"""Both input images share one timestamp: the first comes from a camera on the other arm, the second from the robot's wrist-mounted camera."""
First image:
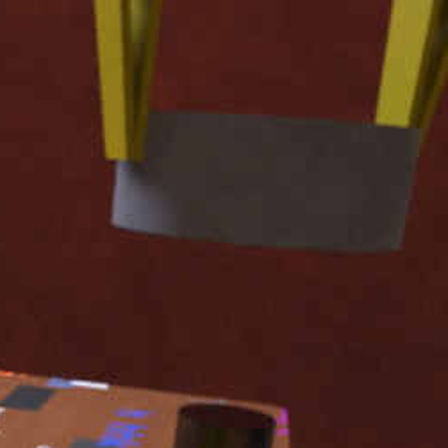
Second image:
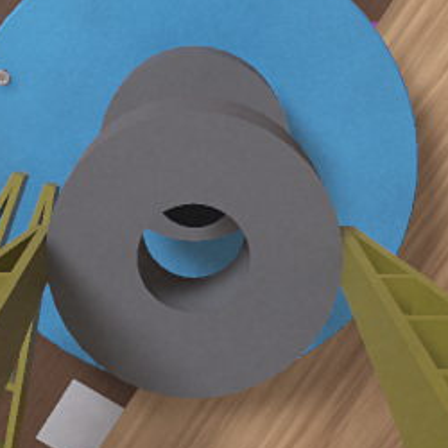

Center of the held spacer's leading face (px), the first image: (251,234)
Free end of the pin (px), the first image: (226,415)
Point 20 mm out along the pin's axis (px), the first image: (242,307)
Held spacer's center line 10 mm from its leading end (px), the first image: (260,175)
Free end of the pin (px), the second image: (194,187)
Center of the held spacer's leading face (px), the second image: (194,228)
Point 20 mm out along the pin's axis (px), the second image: (194,210)
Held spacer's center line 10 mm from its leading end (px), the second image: (193,243)
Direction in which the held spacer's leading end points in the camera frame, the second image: [0.03, -0.18, 0.98]
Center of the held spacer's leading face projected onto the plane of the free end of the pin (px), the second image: (194,187)
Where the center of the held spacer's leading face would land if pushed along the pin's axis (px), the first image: (226,415)
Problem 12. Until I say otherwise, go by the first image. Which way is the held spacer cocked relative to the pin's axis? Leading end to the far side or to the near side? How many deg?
Far side, 0.1 degrees
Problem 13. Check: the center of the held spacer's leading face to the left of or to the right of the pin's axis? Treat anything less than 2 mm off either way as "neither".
neither
